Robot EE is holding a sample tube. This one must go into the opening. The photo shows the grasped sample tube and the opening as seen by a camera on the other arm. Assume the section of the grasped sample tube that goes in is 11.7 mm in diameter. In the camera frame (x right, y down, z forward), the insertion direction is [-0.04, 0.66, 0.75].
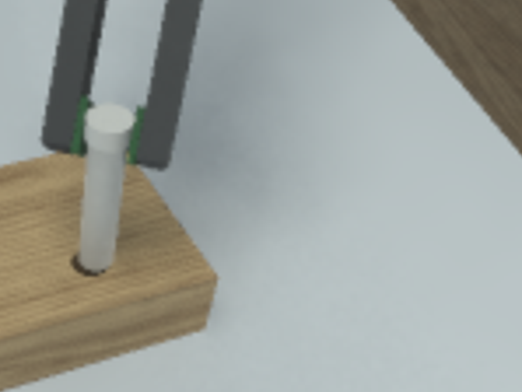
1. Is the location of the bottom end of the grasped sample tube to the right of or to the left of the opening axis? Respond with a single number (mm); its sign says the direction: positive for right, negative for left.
1.8
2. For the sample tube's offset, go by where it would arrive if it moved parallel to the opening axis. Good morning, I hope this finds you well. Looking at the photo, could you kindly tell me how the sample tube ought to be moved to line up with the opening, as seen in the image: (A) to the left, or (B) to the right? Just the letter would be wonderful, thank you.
A
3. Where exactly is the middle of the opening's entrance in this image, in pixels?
(90, 261)
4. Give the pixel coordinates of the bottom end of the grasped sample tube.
(95, 259)
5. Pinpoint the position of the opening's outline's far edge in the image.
(91, 248)
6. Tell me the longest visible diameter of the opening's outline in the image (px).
38 px
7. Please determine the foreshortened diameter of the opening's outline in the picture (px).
27 px
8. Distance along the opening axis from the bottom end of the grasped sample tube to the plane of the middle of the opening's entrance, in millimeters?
0.9 mm
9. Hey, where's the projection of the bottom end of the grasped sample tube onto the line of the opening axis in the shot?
(90, 260)
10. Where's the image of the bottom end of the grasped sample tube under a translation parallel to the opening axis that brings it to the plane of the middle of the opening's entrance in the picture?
(95, 261)
